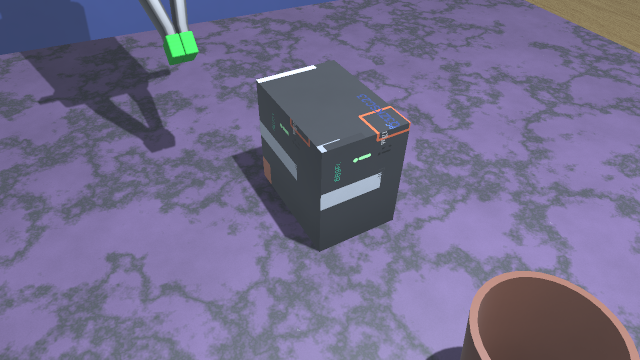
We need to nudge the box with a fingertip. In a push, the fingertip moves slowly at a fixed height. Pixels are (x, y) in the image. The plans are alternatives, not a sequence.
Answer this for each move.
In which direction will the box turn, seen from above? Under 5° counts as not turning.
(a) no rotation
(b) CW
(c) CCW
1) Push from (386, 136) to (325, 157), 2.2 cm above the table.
c
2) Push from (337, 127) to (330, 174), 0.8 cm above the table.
c
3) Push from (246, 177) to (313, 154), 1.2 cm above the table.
b
